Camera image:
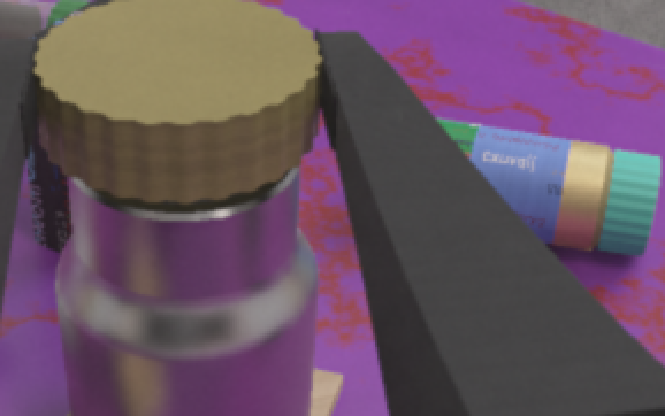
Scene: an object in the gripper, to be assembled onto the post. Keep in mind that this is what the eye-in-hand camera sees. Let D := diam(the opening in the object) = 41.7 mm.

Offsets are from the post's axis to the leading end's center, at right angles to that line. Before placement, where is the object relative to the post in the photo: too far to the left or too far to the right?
It's too far to the left.
